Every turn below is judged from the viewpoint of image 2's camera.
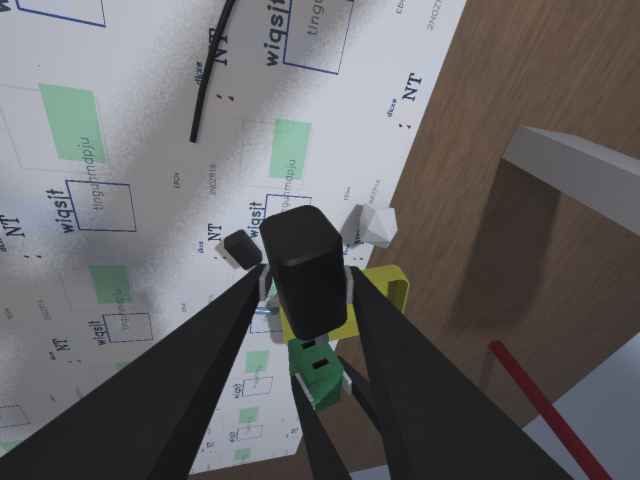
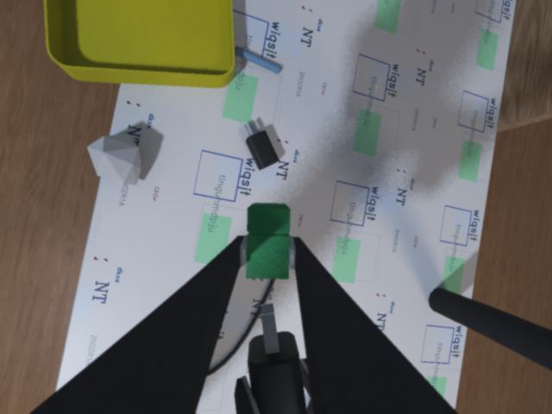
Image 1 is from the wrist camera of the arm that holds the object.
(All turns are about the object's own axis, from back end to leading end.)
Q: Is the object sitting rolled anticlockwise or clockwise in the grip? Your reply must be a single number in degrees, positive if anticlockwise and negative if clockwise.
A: -24
